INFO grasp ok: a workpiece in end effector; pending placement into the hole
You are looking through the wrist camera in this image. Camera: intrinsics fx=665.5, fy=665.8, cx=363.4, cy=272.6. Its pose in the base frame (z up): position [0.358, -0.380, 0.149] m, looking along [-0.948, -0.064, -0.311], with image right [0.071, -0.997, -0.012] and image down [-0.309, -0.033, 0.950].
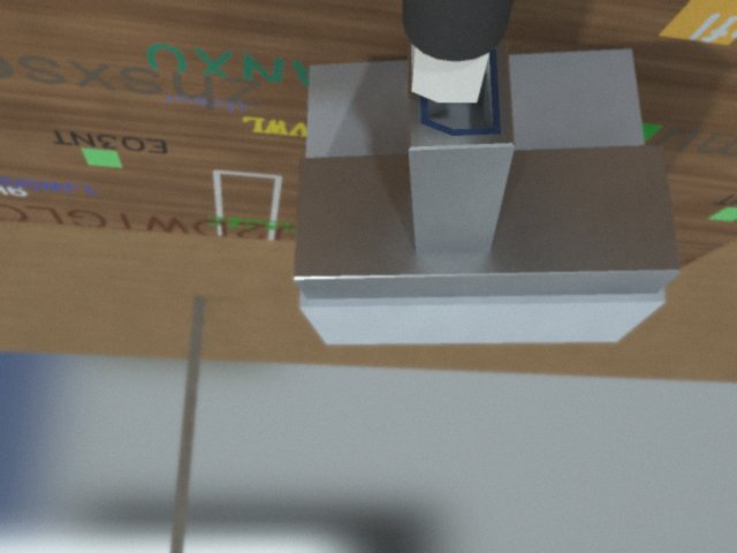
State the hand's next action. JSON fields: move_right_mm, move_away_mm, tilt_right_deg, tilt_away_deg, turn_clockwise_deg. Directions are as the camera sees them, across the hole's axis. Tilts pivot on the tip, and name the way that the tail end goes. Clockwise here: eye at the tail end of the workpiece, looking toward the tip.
{"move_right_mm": 2.6, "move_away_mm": -1.1, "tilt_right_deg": -4, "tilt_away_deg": 0, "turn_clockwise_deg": 0}
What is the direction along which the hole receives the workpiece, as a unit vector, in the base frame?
[-0.99, -0.17, 0.00]
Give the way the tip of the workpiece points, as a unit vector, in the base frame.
[-1.00, -0.09, -0.01]
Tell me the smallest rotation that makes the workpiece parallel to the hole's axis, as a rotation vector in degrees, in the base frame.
[0, 0, 4]
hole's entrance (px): (459, 92)
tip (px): (443, 66)
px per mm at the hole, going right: 6.4
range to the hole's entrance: 11.0 cm
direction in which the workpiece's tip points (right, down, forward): [0.02, 0.30, 0.95]
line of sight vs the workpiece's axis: 35°
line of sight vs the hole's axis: 33°
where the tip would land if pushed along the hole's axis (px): (442, 86)
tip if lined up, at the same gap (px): (460, 73)
